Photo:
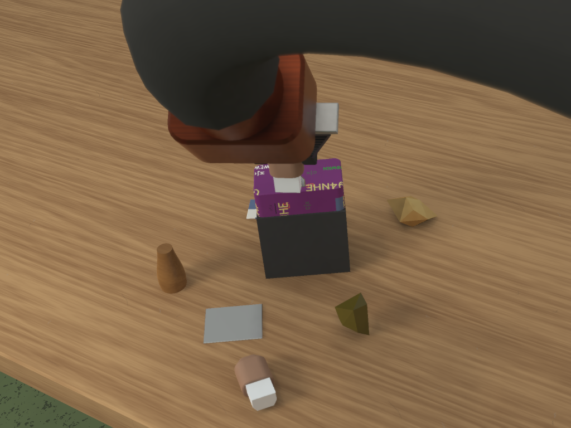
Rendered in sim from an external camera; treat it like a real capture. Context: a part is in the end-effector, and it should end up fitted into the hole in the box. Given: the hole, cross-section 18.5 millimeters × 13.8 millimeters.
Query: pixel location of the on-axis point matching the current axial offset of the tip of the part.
(289, 153)

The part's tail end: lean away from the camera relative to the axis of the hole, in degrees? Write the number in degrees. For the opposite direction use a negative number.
-2

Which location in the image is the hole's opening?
(292, 181)

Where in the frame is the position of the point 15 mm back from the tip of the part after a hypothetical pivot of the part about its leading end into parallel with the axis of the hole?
(287, 170)

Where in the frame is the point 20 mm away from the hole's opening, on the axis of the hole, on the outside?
(290, 161)

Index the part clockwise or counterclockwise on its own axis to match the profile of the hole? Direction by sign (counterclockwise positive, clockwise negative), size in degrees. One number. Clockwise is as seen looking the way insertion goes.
9

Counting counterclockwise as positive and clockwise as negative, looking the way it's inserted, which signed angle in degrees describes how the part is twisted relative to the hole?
-9°

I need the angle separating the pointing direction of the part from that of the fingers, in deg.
40

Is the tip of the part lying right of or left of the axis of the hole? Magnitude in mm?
3 mm left

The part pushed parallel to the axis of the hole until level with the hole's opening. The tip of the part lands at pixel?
(292, 215)

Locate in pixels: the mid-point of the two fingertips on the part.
(285, 156)

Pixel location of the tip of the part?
(289, 186)

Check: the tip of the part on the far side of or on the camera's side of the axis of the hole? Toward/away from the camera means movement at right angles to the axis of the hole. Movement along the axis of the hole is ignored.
camera's side

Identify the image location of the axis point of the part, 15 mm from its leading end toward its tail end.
(287, 170)

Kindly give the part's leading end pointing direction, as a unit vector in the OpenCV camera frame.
[0.10, 0.75, 0.65]
